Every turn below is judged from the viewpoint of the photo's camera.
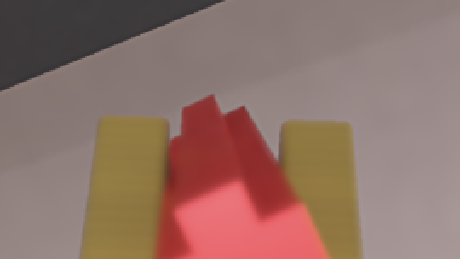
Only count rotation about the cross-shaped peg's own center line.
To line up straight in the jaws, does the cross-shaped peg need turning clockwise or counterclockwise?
clockwise
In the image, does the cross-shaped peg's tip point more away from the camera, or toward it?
away
